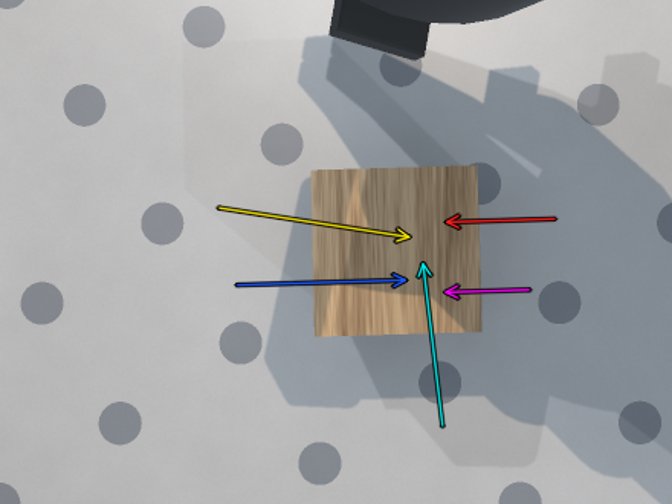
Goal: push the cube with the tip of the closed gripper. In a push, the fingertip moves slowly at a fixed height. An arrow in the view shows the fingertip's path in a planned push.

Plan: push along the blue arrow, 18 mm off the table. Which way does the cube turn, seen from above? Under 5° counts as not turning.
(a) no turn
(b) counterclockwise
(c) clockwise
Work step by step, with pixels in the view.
The push goes from [236, 285] to [405, 280].
In the view, it goes mostly right.
The center of mass is at [404, 251].
The push's line passes below the center of mass.
Pushing right, below the center of mass, turns it counterclockwise.
Answer: b
